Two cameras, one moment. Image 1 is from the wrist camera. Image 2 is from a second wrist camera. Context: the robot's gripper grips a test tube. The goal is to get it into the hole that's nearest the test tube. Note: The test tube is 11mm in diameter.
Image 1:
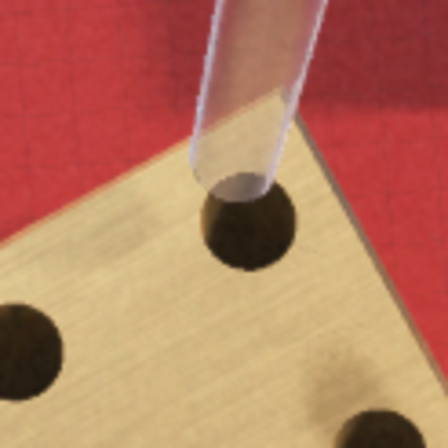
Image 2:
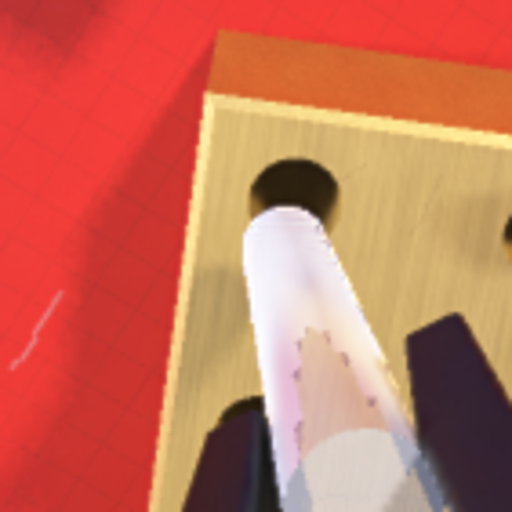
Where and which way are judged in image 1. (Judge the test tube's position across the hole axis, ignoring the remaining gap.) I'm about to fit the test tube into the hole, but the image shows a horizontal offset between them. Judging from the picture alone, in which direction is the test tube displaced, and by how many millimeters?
Left, 1 mm.
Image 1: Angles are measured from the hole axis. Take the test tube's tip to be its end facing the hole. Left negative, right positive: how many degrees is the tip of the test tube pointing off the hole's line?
-9.3°
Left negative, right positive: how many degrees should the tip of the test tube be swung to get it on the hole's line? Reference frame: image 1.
9.3°
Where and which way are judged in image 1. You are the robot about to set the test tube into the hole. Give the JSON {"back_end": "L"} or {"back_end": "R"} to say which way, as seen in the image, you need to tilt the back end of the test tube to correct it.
{"back_end": "L"}
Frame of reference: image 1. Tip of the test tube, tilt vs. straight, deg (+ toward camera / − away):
2.1°
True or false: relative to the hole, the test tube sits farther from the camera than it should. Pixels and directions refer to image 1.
True
